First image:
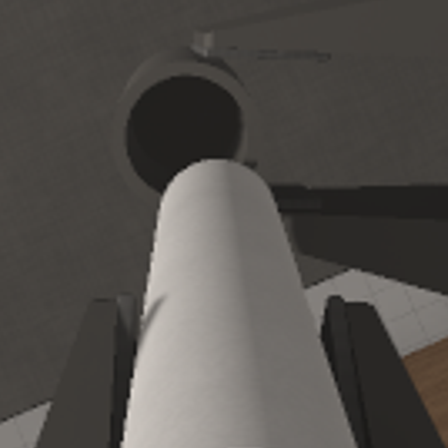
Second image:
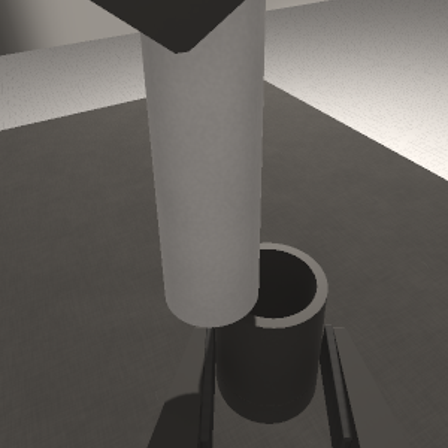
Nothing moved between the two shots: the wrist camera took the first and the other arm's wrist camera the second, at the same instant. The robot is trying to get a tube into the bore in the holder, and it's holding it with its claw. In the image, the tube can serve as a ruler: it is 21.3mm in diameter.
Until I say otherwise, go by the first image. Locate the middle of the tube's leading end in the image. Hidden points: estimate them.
[218, 219]
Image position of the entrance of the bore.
[186, 136]
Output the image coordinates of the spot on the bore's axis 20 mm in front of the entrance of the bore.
[187, 157]
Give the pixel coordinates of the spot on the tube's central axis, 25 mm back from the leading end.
[221, 259]
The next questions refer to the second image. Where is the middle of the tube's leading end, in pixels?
[212, 289]
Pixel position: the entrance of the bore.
[270, 280]
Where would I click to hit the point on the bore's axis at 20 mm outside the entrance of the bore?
[272, 214]
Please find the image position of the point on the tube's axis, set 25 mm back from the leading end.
[208, 197]
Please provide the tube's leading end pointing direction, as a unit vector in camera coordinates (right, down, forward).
[0.00, 0.90, 0.43]
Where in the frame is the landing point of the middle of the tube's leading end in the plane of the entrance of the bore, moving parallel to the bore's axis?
[212, 300]
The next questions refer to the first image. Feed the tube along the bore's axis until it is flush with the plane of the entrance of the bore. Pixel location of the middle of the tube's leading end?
[217, 214]
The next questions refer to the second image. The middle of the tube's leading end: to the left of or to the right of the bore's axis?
left
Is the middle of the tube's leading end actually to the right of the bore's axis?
no
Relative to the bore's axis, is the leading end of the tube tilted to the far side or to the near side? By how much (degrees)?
1° to the near side
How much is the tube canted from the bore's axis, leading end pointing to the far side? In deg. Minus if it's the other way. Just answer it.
-1
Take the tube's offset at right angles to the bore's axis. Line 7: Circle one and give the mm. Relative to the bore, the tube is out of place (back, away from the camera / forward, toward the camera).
Forward, toward the camera, 6.3 mm
